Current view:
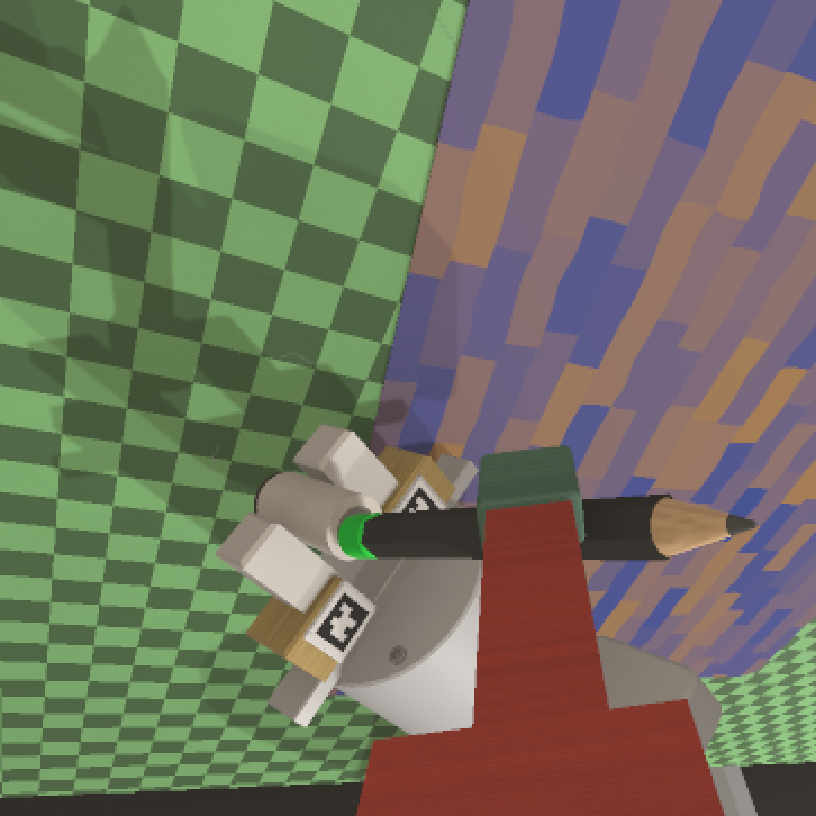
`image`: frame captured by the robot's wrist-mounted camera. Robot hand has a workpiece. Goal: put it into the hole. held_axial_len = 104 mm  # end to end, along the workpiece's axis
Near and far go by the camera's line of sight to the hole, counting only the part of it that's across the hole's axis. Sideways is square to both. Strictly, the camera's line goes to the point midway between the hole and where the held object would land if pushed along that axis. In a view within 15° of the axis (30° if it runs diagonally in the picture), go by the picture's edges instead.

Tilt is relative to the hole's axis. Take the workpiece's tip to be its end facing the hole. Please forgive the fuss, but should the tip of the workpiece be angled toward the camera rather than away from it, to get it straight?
Yes
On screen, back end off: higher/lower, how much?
Higher, 11.6°
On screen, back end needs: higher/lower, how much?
Lower, 11.6°
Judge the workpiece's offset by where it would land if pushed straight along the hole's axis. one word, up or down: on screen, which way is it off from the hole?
down
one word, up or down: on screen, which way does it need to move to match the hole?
up
